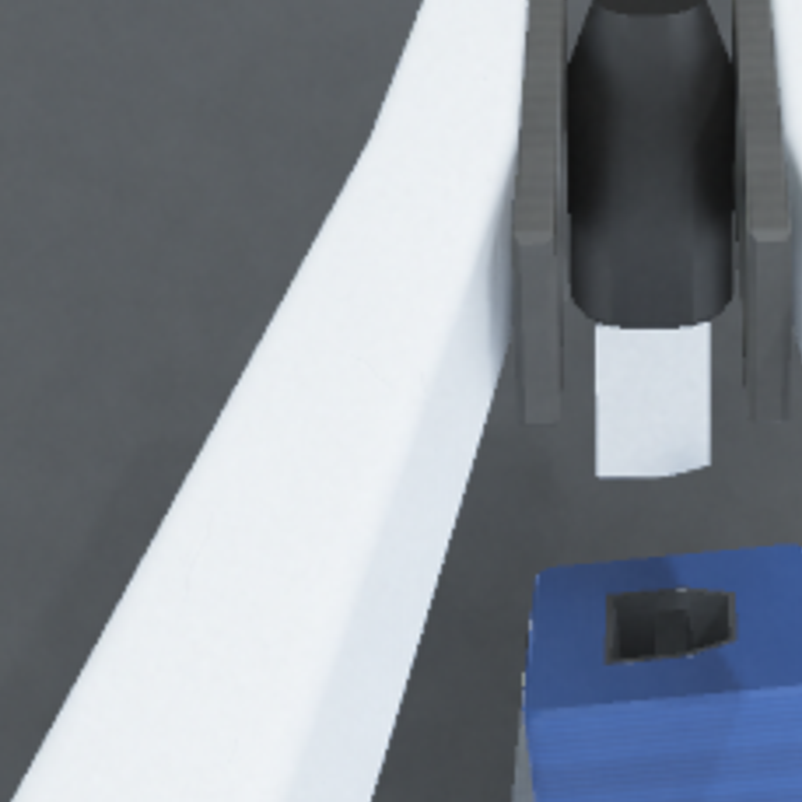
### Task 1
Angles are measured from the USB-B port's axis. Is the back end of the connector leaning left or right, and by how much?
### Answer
Right, 5°
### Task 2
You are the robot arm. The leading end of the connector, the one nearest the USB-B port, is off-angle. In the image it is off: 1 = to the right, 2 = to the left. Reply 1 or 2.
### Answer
2
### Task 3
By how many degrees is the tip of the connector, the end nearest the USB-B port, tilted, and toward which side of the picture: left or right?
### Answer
5° to the left
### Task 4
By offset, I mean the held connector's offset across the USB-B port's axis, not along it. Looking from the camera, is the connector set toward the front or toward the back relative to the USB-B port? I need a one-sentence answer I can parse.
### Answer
It is set toward the back.
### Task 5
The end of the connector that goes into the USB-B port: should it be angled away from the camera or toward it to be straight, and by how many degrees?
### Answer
Toward the camera, 11°
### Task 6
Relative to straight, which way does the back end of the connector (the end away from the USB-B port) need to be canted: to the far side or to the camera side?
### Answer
Far side
